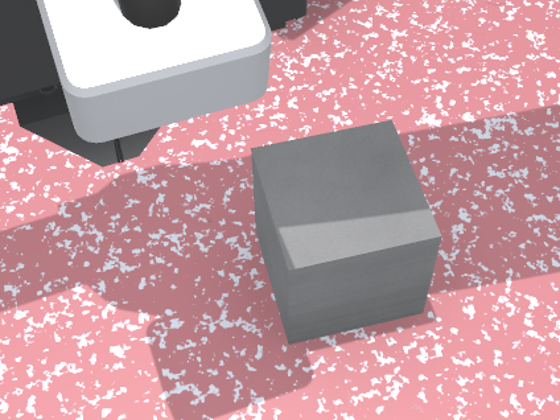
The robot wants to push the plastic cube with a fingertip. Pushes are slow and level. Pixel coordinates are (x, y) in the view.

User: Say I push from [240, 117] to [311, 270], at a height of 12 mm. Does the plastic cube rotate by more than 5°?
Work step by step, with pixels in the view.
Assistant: In the view, it goes mostly down.
The center of mass is at [339, 233]. Projected to the push's height, it's at [338, 254].
The push's line passes left of the center of mass.
Pushing down, left of the center of mass, turns it counterclockwise.
Answer: Yes.
